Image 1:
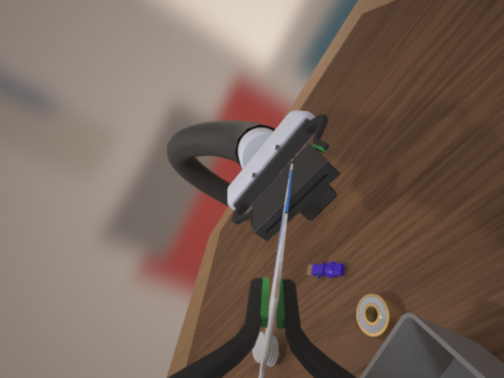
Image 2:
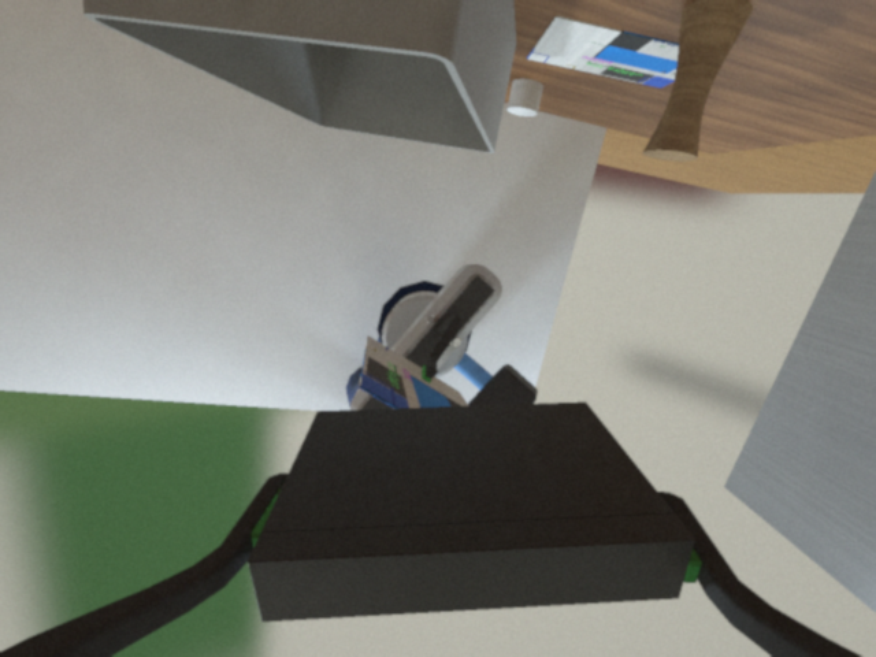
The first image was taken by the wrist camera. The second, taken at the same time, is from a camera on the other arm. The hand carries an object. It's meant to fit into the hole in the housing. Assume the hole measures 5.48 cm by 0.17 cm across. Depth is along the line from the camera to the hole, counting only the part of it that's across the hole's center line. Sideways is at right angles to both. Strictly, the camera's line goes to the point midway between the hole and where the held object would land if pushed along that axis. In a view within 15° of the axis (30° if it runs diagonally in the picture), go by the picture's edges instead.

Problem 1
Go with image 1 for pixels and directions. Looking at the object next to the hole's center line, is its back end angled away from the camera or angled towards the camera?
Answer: Towards
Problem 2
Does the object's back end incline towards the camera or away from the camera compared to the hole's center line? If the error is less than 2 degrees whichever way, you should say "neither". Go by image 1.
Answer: Towards
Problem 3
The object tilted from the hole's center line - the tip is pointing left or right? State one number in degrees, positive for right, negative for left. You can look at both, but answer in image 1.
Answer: +11
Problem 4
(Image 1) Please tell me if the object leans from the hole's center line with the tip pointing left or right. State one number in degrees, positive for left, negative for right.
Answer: -11
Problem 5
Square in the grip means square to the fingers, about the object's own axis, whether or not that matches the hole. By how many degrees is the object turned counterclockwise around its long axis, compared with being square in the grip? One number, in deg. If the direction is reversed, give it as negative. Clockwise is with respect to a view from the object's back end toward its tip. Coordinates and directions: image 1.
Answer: -6
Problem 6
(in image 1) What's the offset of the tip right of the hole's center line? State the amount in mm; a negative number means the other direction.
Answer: -5.9
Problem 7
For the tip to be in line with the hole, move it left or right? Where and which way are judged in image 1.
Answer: Right
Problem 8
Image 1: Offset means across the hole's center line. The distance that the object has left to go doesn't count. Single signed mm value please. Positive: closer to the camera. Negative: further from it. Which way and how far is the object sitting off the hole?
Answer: 6.2
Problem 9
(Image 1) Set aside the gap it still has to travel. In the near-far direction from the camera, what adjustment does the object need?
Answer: Move it farther from the camera.
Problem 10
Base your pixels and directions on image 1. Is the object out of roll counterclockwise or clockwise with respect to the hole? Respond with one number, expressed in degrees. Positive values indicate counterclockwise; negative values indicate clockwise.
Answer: +36
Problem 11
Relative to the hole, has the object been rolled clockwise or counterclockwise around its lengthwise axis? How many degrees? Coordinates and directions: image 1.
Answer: 36 degrees counterclockwise
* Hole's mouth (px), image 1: (294, 205)
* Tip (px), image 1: (284, 207)
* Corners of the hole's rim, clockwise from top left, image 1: (265, 231), (325, 174), (327, 176), (267, 232)
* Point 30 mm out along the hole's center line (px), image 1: (306, 235)
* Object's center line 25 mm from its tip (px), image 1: (281, 231)
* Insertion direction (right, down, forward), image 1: [-0.02, -0.45, 0.89]
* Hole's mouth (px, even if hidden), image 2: (453, 427)
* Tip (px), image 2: (443, 435)
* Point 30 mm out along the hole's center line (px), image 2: (445, 374)
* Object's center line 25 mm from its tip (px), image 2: (431, 405)
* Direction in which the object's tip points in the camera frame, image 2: [0.15, 0.14, -0.98]
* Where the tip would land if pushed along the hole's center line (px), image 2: (445, 455)
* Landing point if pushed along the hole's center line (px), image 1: (282, 200)
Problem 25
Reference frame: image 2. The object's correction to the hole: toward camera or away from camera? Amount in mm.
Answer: Toward camera, 8.1 mm.
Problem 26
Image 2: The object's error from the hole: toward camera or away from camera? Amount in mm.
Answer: Away from camera, 8.1 mm.
